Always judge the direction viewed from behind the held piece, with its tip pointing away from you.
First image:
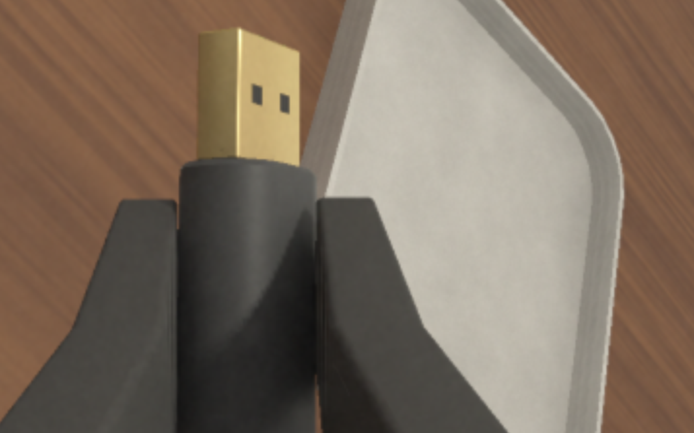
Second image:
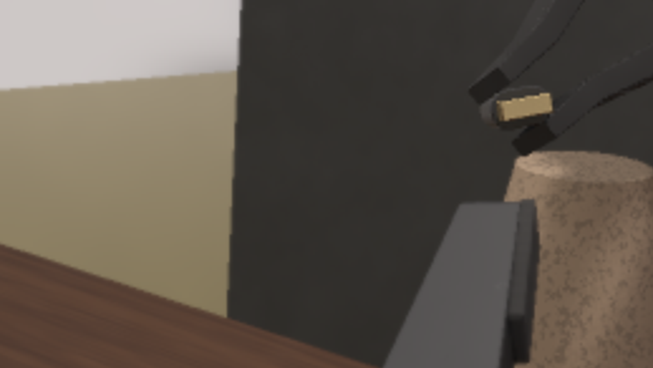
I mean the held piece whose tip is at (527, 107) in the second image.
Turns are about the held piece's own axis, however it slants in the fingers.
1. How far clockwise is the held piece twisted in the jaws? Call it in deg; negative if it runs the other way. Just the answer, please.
-30

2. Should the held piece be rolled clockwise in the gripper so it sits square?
Yes
